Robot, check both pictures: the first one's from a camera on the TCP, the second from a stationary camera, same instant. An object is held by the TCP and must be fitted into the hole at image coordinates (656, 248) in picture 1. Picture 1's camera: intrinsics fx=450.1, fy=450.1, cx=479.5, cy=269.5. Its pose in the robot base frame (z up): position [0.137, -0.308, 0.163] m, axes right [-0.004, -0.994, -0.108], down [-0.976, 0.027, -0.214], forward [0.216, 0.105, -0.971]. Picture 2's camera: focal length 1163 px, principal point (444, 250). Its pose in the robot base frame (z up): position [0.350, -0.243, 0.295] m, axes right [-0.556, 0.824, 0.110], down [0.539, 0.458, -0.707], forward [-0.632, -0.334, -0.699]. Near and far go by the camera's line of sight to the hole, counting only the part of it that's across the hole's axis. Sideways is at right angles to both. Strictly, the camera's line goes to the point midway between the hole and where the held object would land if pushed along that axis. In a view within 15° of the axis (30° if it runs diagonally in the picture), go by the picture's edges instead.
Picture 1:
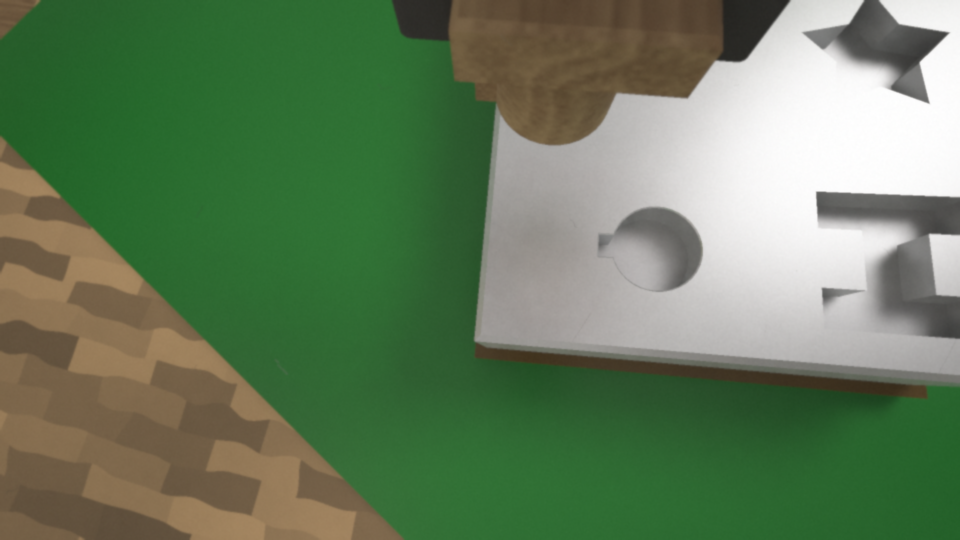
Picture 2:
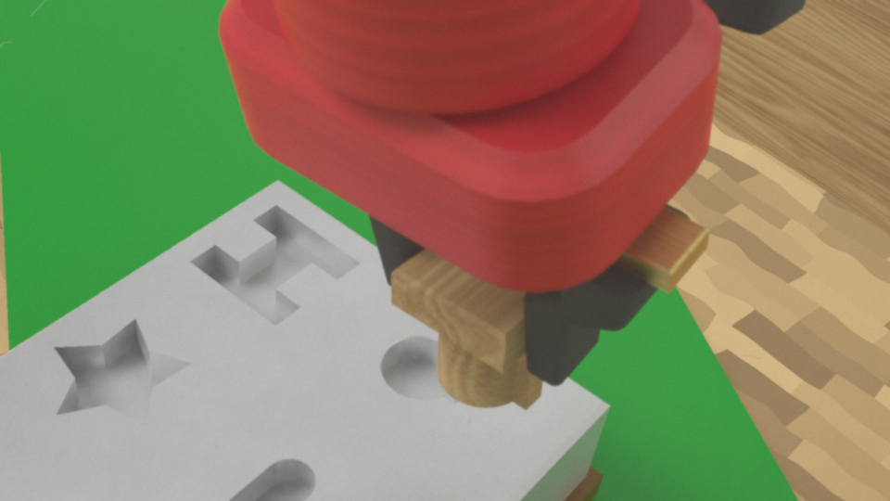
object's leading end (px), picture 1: (552, 96)
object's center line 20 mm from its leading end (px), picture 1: (570, 17)
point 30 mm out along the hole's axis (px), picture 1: (698, 208)
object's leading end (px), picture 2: (483, 375)
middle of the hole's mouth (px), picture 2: (421, 367)
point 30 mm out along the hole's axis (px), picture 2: (432, 293)
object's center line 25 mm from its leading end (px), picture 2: (490, 299)
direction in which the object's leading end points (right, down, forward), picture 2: [-0.04, 0.74, 0.67]
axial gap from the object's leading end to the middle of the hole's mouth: 3.8 cm
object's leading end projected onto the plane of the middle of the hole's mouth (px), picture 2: (463, 469)
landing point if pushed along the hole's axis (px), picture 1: (545, 178)
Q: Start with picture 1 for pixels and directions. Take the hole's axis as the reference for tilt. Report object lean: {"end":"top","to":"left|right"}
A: {"end":"top","to":"right"}
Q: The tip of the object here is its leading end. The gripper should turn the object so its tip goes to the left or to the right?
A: So the tip goes to the right.
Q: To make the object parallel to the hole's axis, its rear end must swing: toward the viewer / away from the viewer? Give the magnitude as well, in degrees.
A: toward, 2 deg
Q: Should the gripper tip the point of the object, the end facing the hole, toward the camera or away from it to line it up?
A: Away from it
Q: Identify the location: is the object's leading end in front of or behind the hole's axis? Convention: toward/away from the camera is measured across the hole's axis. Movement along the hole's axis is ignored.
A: behind
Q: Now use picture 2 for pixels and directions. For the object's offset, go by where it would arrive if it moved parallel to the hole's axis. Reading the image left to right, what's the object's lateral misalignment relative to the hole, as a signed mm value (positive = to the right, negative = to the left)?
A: +16 mm
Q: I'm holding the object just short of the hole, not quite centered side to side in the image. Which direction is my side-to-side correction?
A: Leftward.
